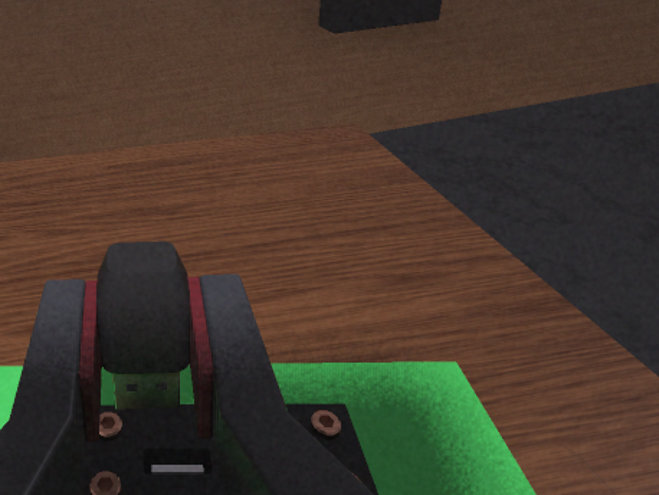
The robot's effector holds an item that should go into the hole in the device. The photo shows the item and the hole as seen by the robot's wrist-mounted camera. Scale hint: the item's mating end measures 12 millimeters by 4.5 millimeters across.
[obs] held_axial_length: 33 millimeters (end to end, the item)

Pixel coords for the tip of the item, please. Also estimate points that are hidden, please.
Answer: (147, 398)

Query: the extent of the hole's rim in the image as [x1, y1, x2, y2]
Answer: [143, 447, 212, 474]

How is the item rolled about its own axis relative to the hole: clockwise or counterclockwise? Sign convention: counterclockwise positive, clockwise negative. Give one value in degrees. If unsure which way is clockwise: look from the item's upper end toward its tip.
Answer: 1

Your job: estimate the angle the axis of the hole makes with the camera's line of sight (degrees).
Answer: 37 degrees

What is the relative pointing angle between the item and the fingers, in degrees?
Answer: 90 degrees

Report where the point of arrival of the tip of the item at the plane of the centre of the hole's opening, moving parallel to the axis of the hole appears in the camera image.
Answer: (148, 443)

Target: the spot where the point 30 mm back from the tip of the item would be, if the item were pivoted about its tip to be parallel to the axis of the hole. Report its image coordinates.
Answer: (143, 267)

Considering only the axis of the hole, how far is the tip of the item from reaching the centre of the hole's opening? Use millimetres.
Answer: 11.7 mm

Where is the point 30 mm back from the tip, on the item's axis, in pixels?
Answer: (142, 272)

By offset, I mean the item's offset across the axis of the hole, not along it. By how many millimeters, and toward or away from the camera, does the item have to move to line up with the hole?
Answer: 3.5 mm toward the camera.

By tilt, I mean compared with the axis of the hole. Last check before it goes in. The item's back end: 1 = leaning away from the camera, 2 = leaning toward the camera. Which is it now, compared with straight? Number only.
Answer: 2

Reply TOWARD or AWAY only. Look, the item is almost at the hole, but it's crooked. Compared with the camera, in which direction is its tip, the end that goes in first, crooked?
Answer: AWAY

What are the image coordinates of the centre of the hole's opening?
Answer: (177, 460)

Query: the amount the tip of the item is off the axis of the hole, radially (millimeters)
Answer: 6.5 mm
